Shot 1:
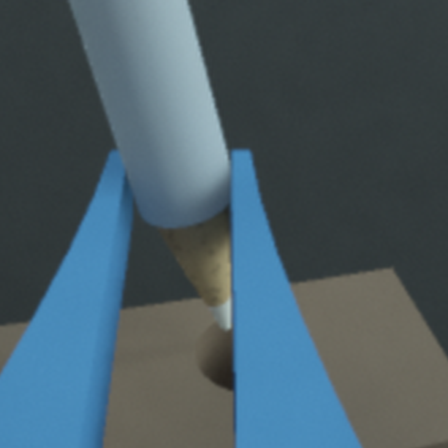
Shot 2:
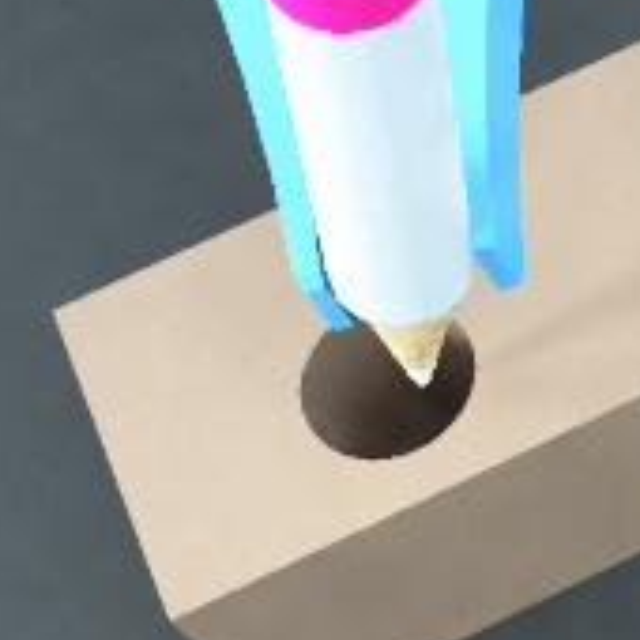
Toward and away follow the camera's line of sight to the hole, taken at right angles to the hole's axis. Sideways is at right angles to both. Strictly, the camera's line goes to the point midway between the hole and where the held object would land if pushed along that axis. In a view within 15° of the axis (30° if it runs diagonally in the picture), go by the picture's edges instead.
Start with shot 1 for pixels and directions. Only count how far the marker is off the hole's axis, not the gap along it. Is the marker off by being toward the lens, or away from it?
Away from the lens, 3 mm.

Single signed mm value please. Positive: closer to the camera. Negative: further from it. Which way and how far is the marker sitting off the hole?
-3

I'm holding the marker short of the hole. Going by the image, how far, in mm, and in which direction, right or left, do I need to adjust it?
5 mm, right

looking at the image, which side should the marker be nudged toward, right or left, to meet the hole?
right

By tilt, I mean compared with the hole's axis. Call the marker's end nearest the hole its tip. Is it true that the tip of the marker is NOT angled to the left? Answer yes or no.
yes
